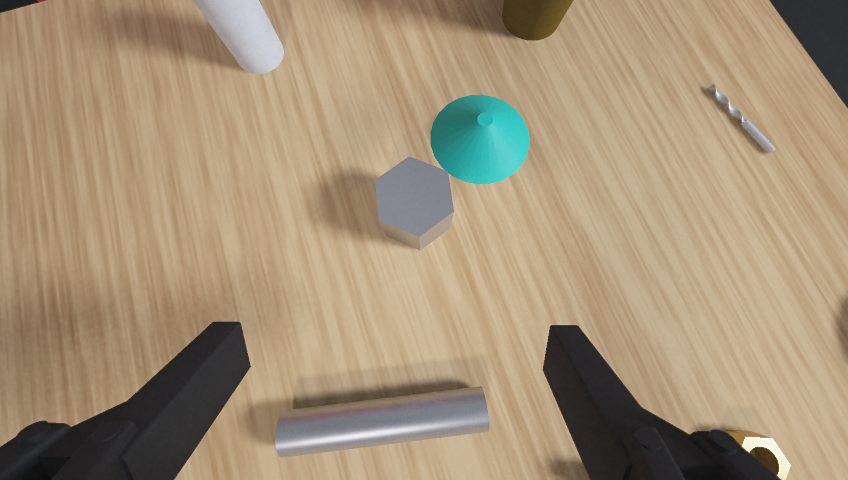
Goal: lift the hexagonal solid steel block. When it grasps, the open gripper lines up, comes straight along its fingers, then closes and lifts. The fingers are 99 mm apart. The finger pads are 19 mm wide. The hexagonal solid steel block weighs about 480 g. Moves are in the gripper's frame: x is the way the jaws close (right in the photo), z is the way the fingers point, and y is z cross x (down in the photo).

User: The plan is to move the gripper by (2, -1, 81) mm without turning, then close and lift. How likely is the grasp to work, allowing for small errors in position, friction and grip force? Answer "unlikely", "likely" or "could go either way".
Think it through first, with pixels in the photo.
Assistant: Open fingertips: (321, 247) and (501, 249)
Their height above the table: 40 mm
Way in: clear.
Between the pads: nothing. They close 6 mm short of it.
Answer: unlikely
